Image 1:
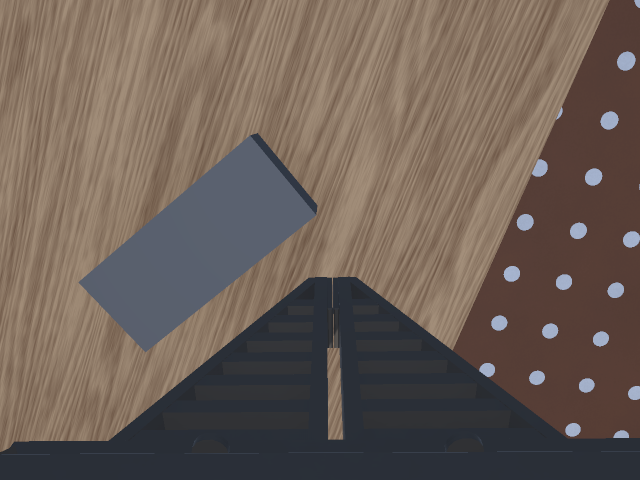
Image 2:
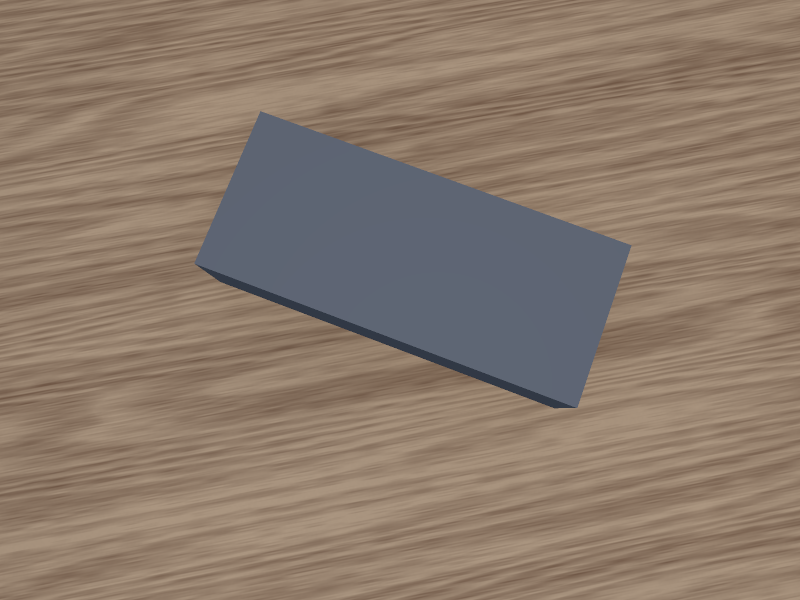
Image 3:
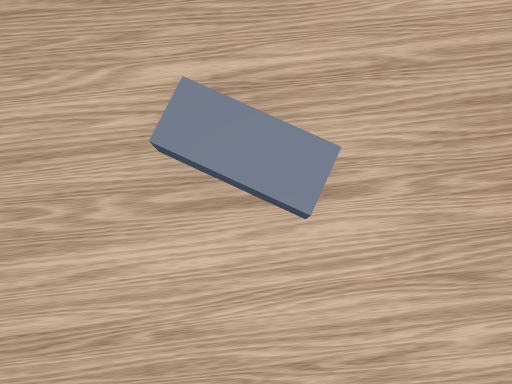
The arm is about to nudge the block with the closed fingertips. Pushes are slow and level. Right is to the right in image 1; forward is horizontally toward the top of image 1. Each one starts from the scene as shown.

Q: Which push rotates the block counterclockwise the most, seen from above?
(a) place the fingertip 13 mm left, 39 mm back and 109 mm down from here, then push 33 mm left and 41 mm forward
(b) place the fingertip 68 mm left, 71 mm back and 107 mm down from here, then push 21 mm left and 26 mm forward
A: (a)
